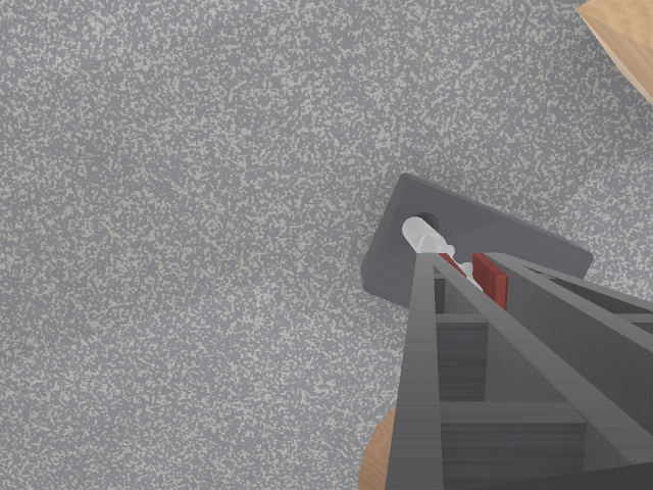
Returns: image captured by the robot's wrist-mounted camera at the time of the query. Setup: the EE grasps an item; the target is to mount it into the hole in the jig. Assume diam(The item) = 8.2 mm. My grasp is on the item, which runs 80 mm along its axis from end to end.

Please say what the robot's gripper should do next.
Tilt the item's tail end 3.0° toward the bottom of the picture, pivoting on its leading end. Shift the item 3.4 mm right. Then push it straight in.
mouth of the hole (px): (423, 227)
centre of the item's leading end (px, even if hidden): (414, 228)
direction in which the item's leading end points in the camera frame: [-0.01, -0.17, 0.99]
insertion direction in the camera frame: [0.00, -0.22, 0.98]
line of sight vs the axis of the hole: 14.3°

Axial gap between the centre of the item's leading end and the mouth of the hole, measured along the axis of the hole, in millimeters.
Hard to tell from nearly end-on: roughly 0 to 18 mm. A side view would settle it.
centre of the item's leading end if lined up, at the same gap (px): (424, 228)
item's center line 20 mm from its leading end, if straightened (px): (423, 242)
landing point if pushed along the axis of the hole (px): (413, 227)
